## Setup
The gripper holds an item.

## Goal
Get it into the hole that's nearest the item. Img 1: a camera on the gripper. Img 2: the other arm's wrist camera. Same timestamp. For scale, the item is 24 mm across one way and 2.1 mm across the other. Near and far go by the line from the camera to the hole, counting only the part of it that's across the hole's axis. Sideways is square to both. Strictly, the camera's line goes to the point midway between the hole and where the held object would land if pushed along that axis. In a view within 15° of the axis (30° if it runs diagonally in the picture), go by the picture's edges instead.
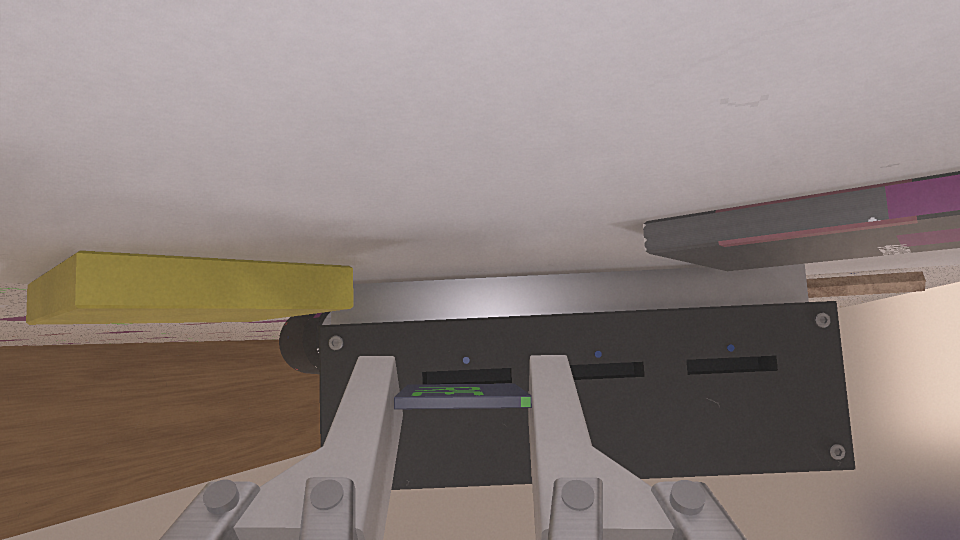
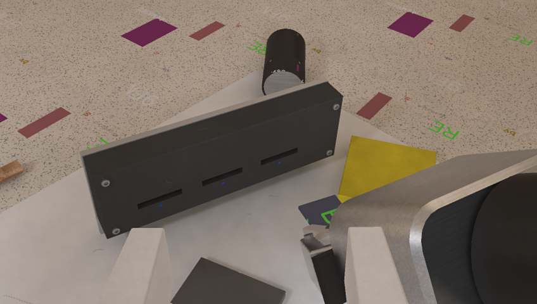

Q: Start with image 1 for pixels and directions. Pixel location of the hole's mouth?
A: (466, 377)

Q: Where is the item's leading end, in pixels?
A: (461, 388)

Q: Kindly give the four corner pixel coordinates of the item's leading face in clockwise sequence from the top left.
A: (407, 384), (514, 383), (514, 392), (407, 393)

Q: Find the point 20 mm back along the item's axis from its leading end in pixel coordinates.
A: (462, 396)

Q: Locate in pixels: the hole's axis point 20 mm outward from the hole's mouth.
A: (464, 382)

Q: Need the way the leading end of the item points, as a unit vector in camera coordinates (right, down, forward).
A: [-0.04, 0.12, 0.99]

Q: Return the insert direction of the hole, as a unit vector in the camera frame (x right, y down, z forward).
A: [0.02, 0.11, 0.99]

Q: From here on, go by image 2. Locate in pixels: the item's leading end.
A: (316, 201)

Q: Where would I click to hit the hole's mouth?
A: (279, 156)

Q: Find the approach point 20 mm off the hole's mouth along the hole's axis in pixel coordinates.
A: (296, 176)

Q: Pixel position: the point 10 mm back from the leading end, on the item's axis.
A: (325, 213)

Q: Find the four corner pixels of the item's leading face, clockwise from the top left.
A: (298, 205), (334, 194), (334, 196), (297, 208)

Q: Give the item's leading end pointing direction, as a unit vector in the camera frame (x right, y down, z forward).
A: [-0.44, -0.61, 0.66]

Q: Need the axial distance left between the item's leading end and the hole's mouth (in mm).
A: 42.3

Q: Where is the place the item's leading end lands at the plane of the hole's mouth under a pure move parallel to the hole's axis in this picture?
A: (279, 156)

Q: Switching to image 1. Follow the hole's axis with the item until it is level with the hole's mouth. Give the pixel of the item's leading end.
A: (468, 377)

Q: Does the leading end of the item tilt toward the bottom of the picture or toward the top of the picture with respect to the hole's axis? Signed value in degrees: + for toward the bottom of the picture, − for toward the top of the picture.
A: 0.2

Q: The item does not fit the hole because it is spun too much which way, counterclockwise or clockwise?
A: clockwise

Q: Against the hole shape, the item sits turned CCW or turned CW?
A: CW

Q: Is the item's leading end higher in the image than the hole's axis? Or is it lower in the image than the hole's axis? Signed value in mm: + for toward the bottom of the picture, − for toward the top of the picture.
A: 0.0

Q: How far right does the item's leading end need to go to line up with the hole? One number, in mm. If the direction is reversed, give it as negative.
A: -0.3

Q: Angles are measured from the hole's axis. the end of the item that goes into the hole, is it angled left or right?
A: left
